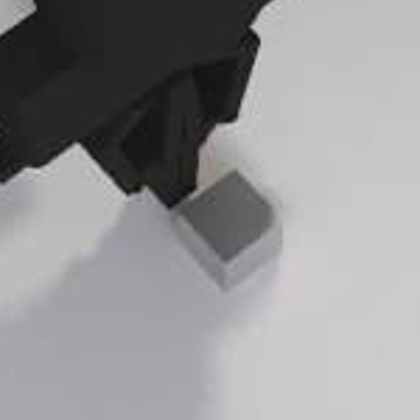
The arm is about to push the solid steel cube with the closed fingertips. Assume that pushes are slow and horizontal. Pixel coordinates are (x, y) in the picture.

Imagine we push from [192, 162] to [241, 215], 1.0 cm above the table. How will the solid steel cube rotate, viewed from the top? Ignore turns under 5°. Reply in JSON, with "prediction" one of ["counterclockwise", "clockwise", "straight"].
{"prediction": "clockwise"}
